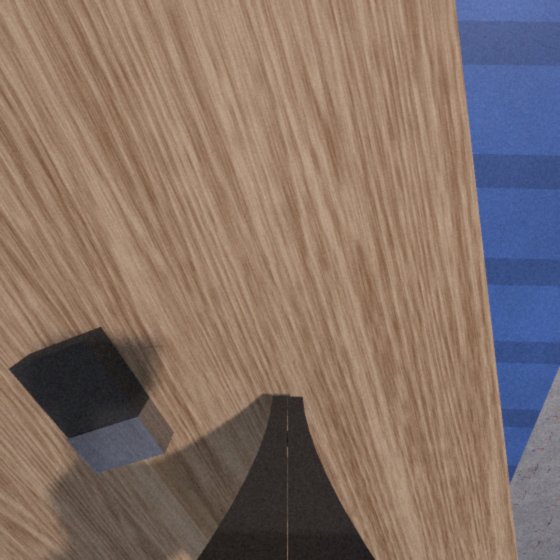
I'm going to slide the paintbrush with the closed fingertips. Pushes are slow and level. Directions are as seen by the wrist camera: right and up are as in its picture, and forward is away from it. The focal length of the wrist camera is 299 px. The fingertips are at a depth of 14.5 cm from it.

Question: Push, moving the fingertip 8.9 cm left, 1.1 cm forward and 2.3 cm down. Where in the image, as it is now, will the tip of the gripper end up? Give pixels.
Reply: (117, 440)

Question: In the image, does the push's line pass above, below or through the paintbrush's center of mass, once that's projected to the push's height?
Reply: Above it

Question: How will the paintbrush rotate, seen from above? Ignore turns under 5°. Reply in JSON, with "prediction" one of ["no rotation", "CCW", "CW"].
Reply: {"prediction": "CCW"}

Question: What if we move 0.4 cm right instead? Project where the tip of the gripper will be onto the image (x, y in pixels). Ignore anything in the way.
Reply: (294, 405)

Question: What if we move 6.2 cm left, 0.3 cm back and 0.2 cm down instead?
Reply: (157, 413)

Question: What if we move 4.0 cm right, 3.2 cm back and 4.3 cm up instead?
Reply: (396, 327)
